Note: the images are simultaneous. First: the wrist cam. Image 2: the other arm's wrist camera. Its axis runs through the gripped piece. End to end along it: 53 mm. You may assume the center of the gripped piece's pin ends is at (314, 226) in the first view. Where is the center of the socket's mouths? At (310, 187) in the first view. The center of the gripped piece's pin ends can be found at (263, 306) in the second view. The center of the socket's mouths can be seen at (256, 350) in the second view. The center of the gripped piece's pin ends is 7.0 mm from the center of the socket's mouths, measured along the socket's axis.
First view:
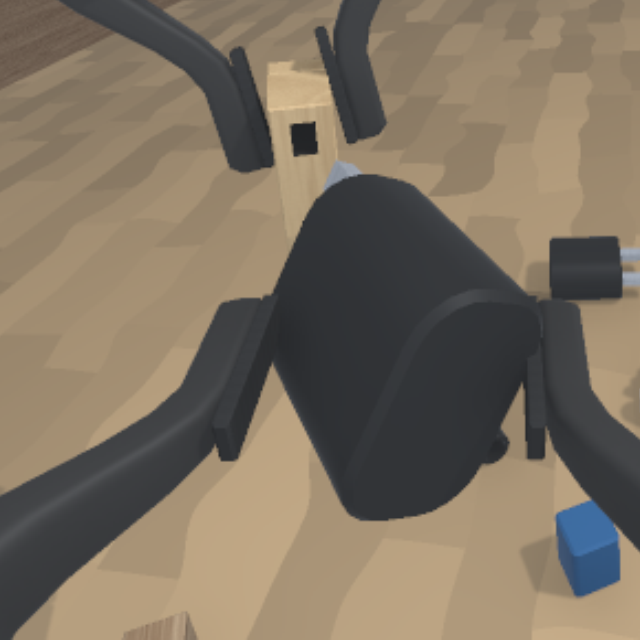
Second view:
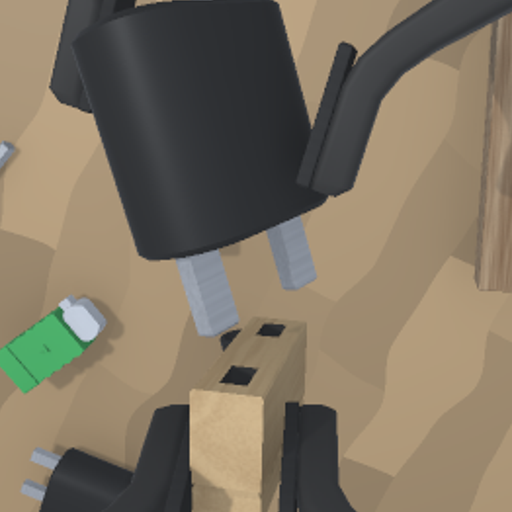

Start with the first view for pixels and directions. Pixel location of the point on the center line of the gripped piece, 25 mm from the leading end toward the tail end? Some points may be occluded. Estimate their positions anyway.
(367, 298)
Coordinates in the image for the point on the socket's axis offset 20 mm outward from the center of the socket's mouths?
(315, 247)
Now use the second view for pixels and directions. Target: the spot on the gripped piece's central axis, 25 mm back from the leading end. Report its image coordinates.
(225, 177)
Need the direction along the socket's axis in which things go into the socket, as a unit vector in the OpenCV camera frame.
[-0.04, 0.98, 0.20]
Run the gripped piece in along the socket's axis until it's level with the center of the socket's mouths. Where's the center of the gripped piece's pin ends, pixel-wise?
(262, 341)
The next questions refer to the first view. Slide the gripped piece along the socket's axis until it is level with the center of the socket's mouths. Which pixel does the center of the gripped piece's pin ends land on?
(313, 206)
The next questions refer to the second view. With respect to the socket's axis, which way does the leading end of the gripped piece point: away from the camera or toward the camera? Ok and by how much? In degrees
Toward, 3.0°
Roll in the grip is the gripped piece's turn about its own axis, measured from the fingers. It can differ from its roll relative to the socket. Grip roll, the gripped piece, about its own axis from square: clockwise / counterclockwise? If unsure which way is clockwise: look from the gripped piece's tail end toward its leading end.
Clockwise
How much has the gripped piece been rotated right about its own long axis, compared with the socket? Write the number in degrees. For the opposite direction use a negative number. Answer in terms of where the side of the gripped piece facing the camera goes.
-29.7
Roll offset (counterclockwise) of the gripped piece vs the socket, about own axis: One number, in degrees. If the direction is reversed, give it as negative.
-29.7
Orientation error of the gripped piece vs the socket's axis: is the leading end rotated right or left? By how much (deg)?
Right, 17.1°
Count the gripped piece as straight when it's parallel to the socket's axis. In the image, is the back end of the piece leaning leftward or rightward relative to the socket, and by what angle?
Leftward, 17.1°
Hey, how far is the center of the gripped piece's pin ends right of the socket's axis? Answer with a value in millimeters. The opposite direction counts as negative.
+1.0
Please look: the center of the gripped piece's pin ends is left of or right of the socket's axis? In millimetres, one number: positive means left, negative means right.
-1.0
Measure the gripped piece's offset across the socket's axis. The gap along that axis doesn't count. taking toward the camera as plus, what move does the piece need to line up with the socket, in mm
+4.4 mm
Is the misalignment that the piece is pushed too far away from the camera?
Yes
